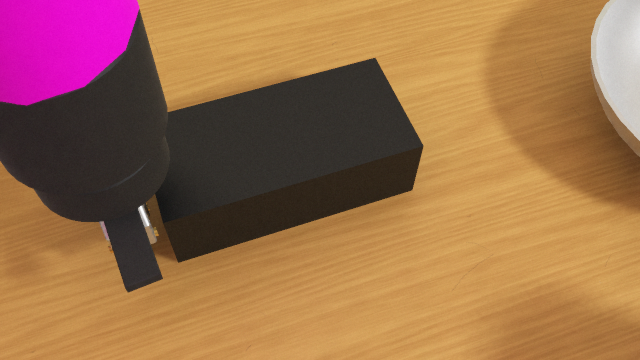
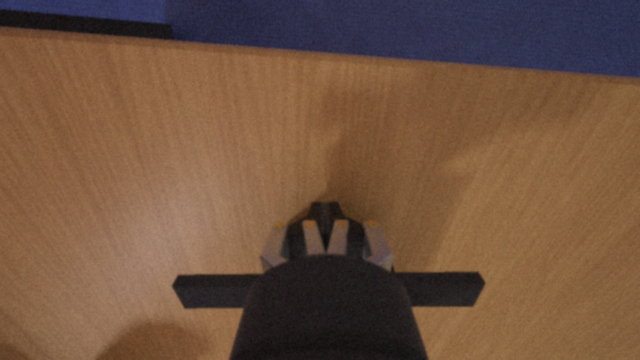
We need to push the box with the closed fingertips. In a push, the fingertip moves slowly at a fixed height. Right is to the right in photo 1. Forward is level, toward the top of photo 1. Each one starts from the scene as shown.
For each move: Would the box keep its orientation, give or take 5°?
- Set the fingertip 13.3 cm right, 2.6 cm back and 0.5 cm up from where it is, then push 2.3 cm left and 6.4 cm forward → No
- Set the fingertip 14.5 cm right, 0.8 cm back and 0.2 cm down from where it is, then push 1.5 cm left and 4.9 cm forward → No
